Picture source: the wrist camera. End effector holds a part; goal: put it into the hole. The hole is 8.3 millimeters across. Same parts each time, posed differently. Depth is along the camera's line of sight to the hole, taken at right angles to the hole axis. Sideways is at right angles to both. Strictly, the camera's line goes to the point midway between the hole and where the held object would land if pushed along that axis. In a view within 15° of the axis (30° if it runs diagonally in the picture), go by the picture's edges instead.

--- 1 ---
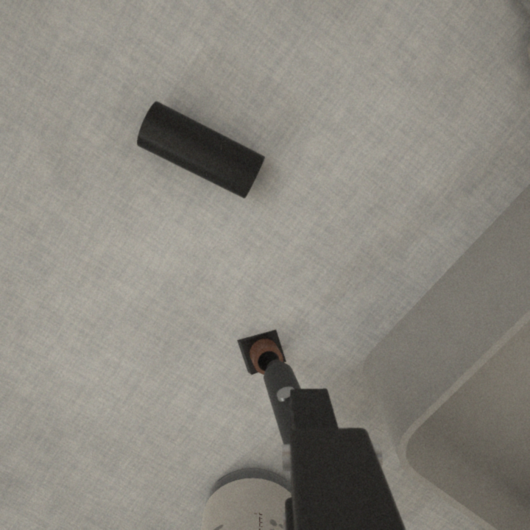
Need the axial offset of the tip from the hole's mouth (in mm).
6.9 mm

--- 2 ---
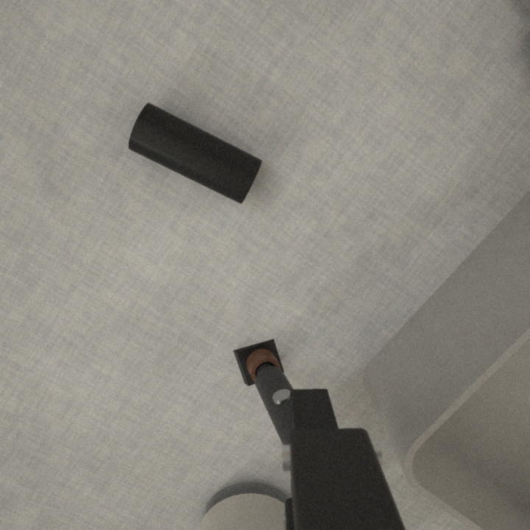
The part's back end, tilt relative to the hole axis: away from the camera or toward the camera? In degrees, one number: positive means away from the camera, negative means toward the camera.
0.1
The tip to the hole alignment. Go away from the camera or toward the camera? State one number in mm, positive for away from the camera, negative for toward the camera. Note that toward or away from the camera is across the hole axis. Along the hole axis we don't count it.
0.1
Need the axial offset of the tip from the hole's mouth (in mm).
0.2 mm

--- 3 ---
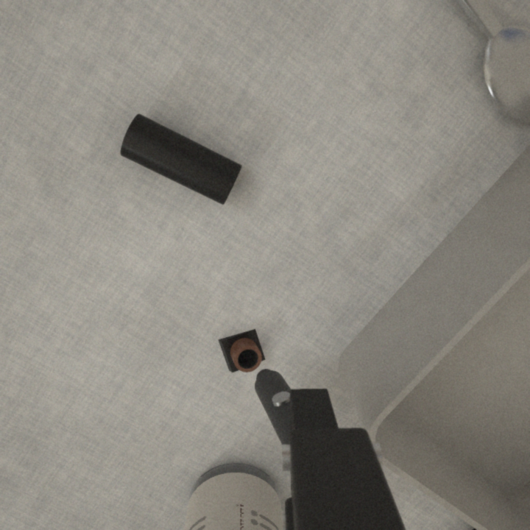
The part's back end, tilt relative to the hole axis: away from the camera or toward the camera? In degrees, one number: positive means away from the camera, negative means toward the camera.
-1.6
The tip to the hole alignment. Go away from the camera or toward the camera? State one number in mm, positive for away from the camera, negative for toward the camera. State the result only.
-1.5
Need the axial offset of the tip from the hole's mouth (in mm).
17.9 mm

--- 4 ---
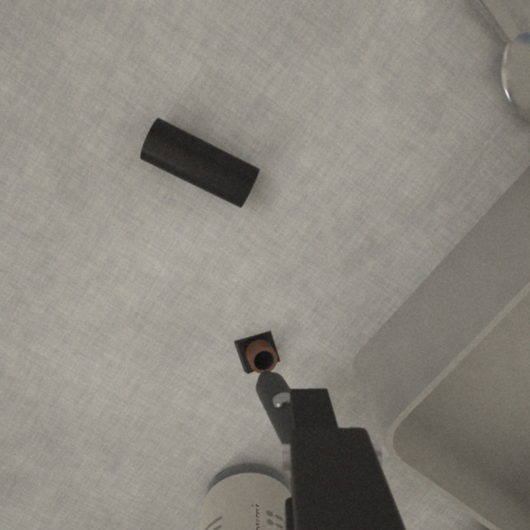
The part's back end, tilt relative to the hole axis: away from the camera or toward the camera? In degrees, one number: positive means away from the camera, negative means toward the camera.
-2.7
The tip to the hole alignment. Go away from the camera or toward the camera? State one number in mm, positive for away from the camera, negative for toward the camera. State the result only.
1.6
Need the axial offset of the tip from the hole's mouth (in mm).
17.5 mm

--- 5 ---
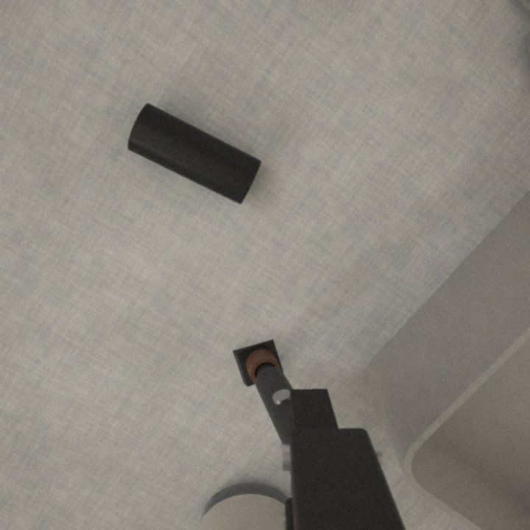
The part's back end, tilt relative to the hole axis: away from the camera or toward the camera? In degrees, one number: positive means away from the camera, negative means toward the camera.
0.0
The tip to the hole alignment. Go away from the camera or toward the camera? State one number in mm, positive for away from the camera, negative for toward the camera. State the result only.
0.0
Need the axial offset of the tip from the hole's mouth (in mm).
0.1 mm
